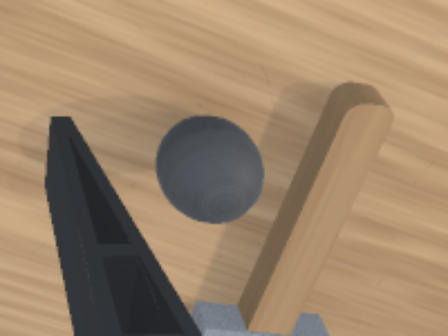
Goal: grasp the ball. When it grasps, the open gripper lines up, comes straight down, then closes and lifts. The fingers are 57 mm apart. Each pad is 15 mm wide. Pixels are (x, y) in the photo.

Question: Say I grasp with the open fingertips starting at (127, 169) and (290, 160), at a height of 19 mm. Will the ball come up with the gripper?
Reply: Yes.
